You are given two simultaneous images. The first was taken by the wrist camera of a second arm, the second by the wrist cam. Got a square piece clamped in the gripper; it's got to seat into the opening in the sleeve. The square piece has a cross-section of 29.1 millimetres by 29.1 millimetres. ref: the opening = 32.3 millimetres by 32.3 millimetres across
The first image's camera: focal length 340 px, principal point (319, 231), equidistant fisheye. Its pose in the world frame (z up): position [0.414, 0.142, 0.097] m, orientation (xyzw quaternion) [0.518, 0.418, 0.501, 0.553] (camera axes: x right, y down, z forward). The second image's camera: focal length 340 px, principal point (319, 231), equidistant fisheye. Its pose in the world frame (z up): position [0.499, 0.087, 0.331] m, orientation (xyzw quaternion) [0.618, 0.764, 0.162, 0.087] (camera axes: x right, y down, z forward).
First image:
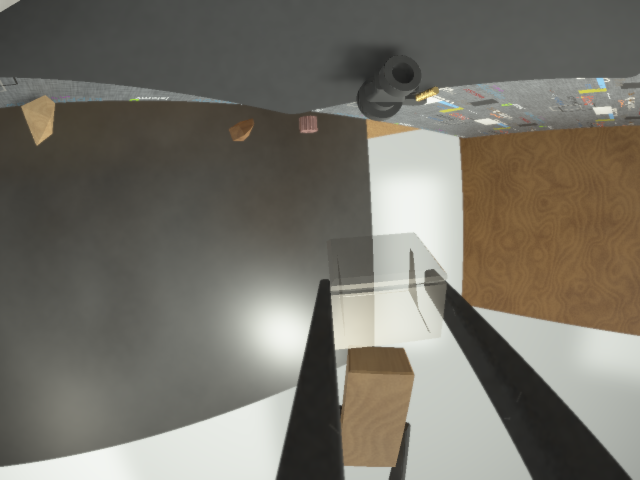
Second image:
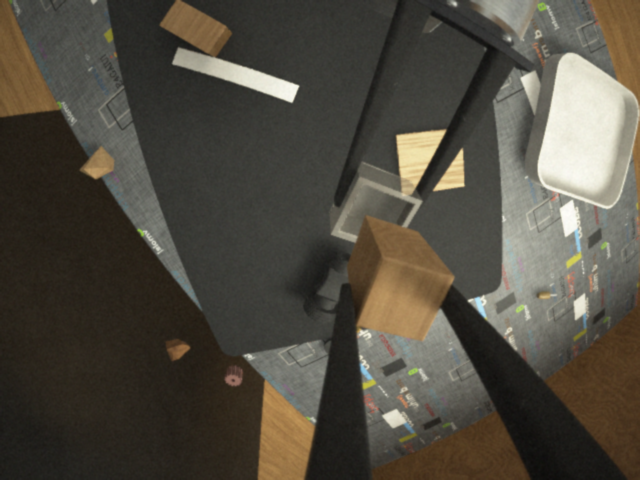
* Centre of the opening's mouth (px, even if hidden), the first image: (380, 314)
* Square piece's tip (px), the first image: (379, 358)
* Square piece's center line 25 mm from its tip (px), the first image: (373, 401)
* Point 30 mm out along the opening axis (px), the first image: (379, 366)
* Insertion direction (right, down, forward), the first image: [-0.08, -0.94, -0.34]
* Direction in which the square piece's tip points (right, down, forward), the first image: [0.06, -0.99, -0.08]
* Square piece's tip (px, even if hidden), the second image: (382, 248)
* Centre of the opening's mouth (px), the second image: (376, 218)
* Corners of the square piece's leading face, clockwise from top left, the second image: (366, 216), (415, 232), (396, 278), (348, 264)
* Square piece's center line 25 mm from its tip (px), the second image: (390, 267)
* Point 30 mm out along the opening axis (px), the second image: (385, 249)
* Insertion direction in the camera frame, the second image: [-0.01, -0.55, 0.83]
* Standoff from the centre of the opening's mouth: 27 mm
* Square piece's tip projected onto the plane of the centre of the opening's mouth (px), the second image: (374, 221)
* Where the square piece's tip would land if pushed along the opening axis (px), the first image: (380, 311)
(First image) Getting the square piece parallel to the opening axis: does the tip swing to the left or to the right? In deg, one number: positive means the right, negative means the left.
-5.4
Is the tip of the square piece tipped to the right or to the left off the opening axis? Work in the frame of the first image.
Right
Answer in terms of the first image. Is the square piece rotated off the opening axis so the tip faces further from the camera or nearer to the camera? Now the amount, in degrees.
16.1° further
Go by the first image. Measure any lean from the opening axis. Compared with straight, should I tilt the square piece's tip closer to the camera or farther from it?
Closer to the camera.
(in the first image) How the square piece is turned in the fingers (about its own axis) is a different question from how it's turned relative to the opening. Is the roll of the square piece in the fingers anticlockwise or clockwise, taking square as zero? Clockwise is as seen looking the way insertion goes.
Clockwise
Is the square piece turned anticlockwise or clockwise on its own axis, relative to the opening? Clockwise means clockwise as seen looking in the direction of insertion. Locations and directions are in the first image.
Anticlockwise
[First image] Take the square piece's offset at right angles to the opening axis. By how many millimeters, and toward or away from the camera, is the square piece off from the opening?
2 mm away from the camera.
